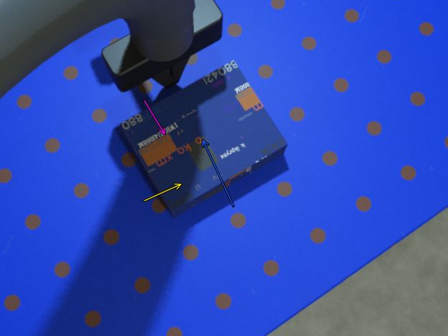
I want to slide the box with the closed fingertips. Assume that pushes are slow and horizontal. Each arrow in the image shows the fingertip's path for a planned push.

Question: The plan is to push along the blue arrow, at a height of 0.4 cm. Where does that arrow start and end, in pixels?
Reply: From (233, 206) to (203, 140)

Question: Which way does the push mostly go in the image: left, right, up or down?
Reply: up

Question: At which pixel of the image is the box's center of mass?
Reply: (203, 139)

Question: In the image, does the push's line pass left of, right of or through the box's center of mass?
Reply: Through it

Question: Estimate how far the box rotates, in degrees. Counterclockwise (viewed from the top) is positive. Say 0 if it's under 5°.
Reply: 0
